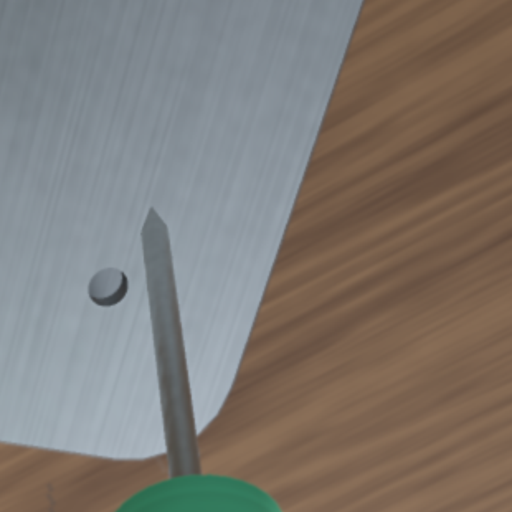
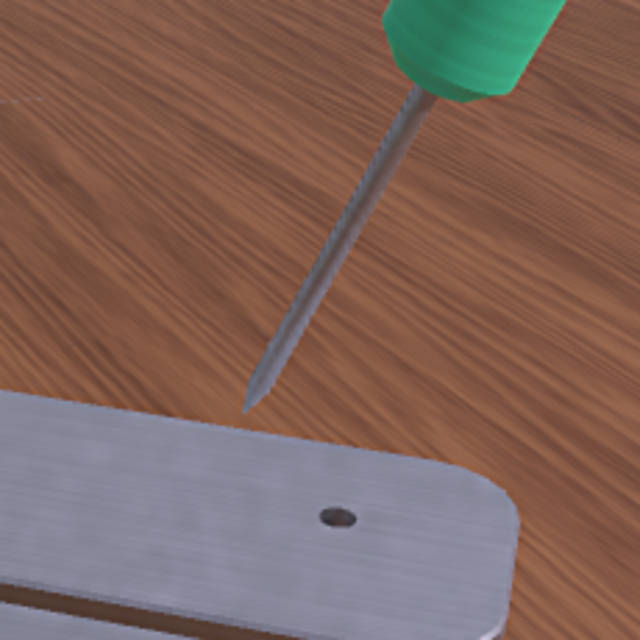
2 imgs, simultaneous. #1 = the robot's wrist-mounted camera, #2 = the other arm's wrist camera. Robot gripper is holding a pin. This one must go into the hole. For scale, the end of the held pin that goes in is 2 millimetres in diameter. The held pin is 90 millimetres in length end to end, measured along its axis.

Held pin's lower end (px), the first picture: [151, 208]
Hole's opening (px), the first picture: [108, 287]
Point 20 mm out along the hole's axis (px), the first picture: [169, 369]
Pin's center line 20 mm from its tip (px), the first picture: [173, 381]
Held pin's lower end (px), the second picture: [243, 412]
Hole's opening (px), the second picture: [337, 517]
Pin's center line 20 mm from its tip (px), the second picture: [353, 217]
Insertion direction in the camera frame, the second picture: [-0.04, 0.82, 0.57]
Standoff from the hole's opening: 0.0094 m
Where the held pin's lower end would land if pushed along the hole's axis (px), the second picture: [234, 507]
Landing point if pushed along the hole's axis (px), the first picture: [123, 179]
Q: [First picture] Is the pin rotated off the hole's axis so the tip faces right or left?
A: Right
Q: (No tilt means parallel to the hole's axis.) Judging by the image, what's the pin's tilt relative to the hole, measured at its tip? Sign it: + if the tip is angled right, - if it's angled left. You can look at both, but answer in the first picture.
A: 6.3°
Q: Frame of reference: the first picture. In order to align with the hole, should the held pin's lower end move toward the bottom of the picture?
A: Yes
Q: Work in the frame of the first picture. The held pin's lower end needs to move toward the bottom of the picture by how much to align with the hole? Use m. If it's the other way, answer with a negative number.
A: 0.0090
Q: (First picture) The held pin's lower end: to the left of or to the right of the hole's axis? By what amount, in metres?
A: Right, 0.0001 m
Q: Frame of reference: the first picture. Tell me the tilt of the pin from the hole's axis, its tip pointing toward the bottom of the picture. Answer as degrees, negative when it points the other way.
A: -20.3
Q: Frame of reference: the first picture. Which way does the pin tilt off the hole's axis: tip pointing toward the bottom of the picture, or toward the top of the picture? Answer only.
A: Up
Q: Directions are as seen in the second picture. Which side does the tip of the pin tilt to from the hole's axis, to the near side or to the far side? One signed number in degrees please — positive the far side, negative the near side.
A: 5.7
